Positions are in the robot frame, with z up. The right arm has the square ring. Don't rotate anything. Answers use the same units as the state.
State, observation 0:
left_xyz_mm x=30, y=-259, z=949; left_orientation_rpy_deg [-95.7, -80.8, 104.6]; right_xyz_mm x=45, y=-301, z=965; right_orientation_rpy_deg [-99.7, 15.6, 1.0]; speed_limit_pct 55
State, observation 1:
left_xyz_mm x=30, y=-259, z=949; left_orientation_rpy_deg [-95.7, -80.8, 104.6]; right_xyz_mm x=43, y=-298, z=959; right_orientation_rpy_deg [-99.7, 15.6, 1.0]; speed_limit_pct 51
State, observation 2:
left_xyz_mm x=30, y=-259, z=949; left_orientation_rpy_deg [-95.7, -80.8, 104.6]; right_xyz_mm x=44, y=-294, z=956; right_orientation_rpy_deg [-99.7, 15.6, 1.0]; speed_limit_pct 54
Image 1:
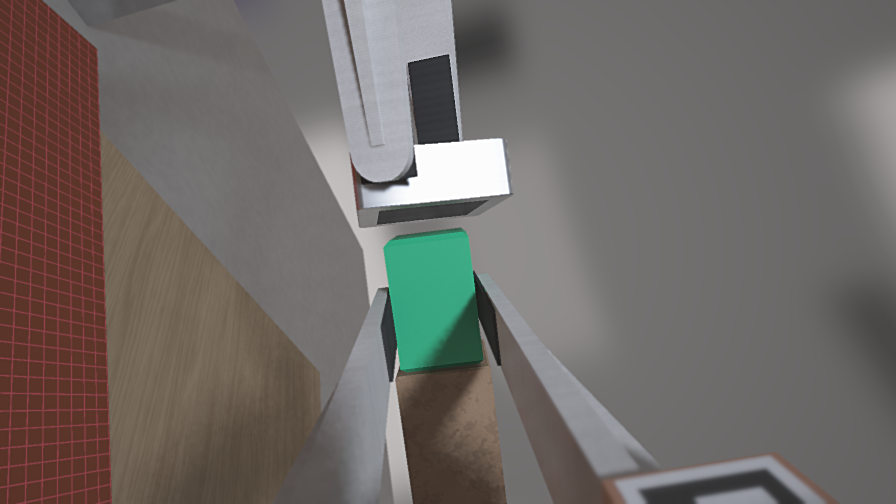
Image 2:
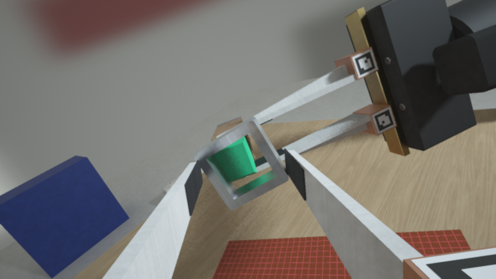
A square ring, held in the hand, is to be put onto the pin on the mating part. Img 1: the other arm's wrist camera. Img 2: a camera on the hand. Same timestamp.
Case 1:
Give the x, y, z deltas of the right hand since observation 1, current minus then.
x=1, y=4, z=-3
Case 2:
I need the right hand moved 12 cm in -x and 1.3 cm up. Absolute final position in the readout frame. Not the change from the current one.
x=-76, y=-294, z=969
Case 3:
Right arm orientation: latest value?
[-99.7, 15.6, 1.0]
